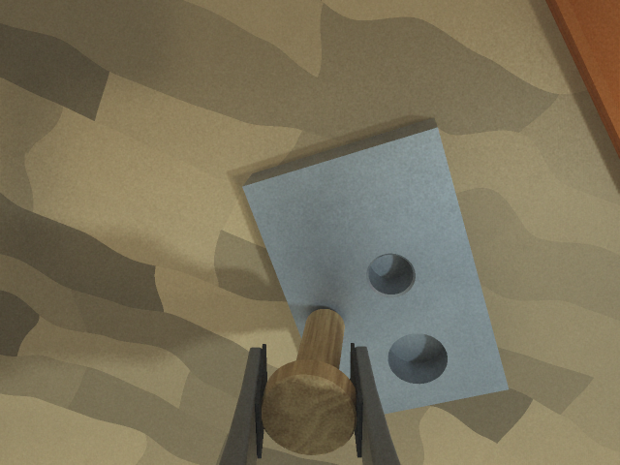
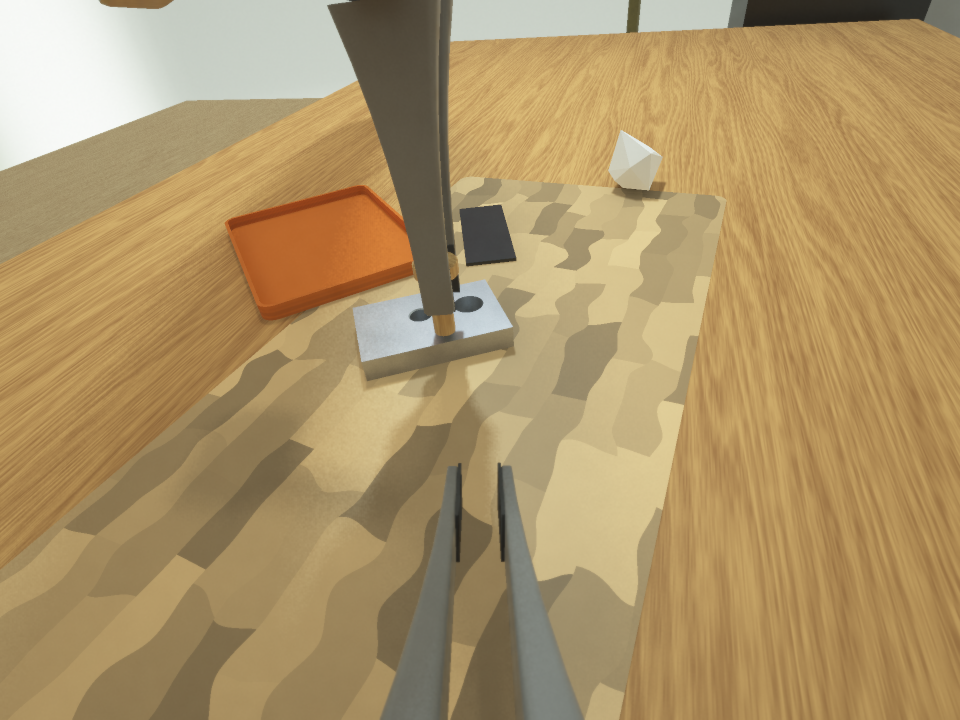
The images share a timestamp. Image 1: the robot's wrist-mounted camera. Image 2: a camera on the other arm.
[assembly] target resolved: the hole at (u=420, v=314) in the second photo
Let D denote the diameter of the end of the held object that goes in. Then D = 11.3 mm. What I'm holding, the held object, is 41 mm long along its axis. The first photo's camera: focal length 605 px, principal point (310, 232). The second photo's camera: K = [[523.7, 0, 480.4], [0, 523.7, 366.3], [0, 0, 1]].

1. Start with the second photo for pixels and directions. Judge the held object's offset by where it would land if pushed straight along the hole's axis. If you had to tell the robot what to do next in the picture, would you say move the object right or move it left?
I'd say move it left.
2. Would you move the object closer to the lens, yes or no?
No
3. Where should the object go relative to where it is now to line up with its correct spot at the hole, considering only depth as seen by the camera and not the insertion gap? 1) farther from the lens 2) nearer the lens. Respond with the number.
1
